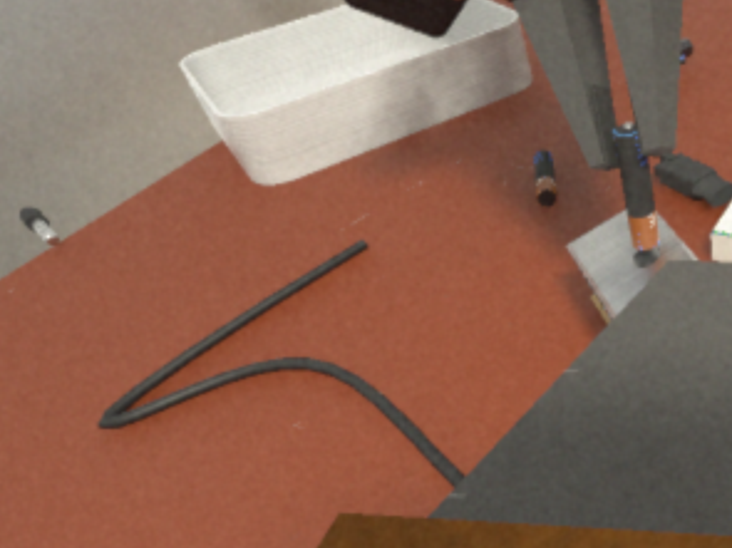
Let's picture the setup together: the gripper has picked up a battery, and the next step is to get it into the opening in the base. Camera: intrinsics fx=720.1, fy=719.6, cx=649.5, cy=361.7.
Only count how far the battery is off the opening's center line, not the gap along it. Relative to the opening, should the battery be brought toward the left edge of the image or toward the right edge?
It should be brought toward the left edge.

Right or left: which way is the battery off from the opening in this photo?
It's off to the right.

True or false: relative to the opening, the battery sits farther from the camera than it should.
True

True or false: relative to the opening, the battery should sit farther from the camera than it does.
False

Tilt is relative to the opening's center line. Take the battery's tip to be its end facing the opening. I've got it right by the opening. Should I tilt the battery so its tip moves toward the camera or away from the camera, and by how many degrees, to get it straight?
Tip away from the camera, 7°

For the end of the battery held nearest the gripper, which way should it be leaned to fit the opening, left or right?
left
